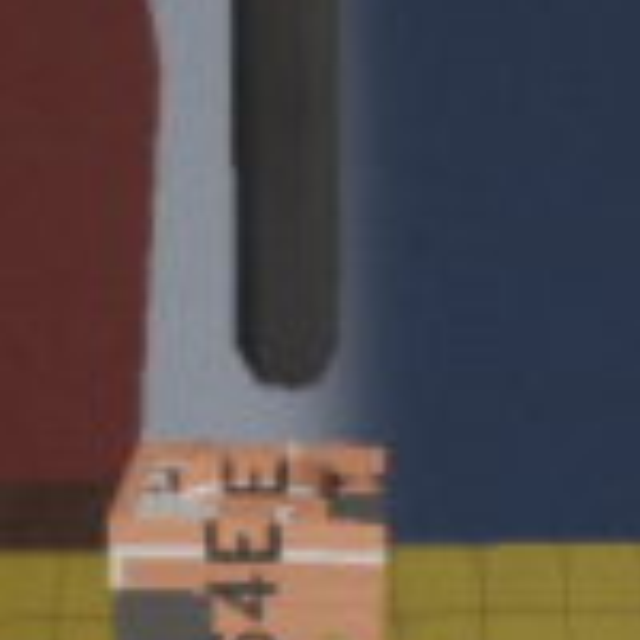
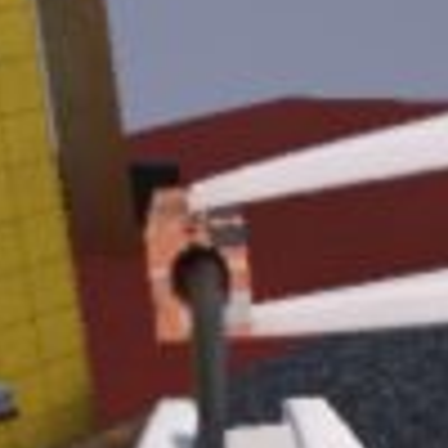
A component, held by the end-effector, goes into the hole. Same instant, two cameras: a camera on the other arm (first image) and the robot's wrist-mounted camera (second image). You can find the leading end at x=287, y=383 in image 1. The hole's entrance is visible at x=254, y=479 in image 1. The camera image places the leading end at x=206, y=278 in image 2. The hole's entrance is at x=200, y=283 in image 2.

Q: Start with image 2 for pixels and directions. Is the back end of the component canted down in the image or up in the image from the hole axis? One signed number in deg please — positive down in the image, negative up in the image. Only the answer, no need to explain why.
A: 0

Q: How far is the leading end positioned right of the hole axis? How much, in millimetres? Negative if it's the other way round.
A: +1.3

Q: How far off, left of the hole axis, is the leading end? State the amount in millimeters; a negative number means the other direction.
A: -1.3

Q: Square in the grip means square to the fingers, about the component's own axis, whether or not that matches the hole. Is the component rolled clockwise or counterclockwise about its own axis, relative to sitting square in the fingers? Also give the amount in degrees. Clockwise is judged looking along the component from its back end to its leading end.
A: 5° counterclockwise

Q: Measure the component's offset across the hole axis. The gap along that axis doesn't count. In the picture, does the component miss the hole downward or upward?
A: It misses upward in the picture.

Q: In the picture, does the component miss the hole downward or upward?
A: It misses upward in the picture.
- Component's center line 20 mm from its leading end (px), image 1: x=286, y=188
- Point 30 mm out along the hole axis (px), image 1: x=253, y=197
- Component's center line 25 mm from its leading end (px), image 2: x=207, y=306
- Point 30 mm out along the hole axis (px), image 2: x=201, y=315
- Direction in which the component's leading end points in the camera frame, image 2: [0.01, -0.30, 0.95]
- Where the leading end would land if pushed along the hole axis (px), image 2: x=205, y=268
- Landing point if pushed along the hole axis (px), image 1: x=286, y=486

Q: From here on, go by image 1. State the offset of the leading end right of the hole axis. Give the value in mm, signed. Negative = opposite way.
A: +3.4

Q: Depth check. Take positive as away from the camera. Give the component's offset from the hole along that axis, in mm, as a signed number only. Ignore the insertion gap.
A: -1.9

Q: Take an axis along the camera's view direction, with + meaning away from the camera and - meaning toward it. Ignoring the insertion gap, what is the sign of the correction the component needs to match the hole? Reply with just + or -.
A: +
